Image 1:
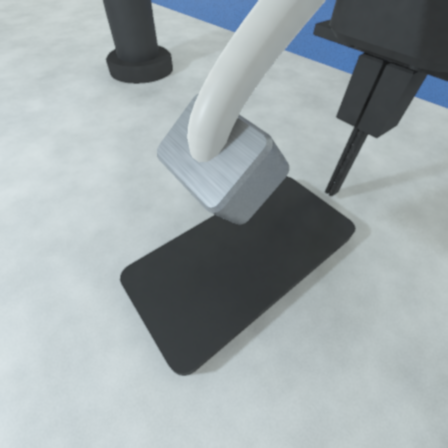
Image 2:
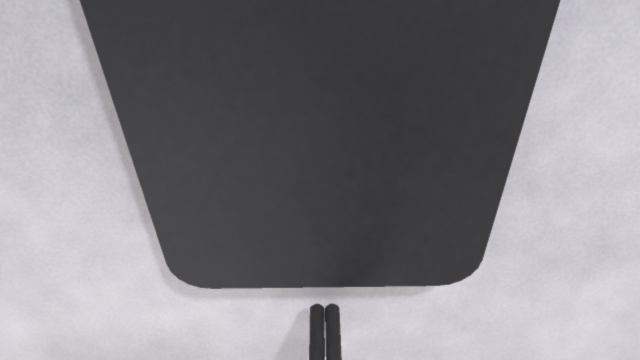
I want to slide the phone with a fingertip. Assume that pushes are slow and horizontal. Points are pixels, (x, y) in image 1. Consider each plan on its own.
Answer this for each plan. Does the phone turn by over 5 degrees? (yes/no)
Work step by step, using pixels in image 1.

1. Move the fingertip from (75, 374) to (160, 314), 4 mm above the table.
Center of mass: (246, 252)
Looking along the push, its line passes 1 mm right of the center of mass.
That leaves almost no lever to turn it.
Answer: no

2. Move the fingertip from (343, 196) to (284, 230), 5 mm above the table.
Center of mass: (246, 252)
The line of the push goes through the center of mass.
That leaves almost no lever to turn it.
Answer: no

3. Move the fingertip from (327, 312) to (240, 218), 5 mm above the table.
Center of mass: (246, 252)
Looking along the push, its line passes 15 mm right of the center of mass.
Pushing on the right turns it counterclockwise.
Answer: yes

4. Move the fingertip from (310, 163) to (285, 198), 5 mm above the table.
Center of mass: (246, 252)
Looking along the push, its line passes 1 mm left of the center of mass.
That leaves almost no lever to turn it.
Answer: no

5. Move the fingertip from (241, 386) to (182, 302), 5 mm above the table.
Center of mass: (246, 252)
Looking along the push, its line passes 54 mm left of the center of mass.
Pushing on the left turns it clockwise.
Answer: yes

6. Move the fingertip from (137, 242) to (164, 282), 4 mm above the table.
Center of mass: (246, 252)
Looking along the push, its line passes 56 mm right of the center of mass.
Pushing on the right turns it counterclockwise.
Answer: yes
